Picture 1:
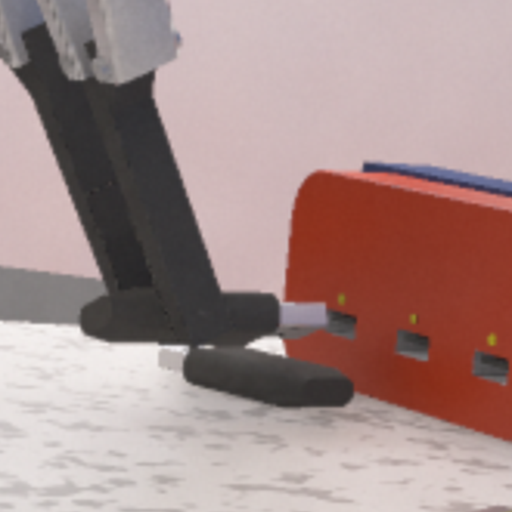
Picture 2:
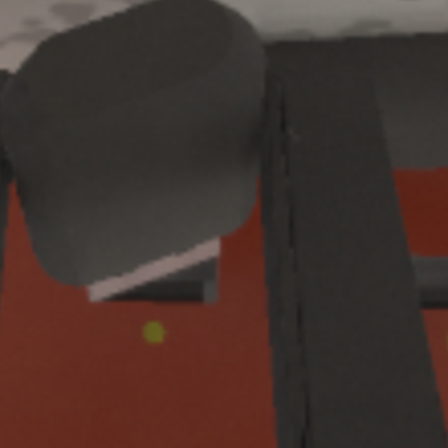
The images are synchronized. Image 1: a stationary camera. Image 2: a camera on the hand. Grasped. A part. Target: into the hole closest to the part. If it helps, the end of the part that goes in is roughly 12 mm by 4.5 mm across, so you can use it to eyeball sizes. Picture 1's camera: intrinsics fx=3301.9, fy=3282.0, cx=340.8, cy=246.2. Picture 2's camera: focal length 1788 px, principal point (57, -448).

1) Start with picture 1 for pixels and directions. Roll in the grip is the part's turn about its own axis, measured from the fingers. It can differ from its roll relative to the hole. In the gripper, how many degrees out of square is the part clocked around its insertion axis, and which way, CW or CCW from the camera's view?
21° CCW
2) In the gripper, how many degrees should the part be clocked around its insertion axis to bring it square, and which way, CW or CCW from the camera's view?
21° CW
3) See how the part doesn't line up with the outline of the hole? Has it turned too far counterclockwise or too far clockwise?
counterclockwise
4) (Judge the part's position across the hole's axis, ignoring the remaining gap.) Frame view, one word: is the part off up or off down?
up
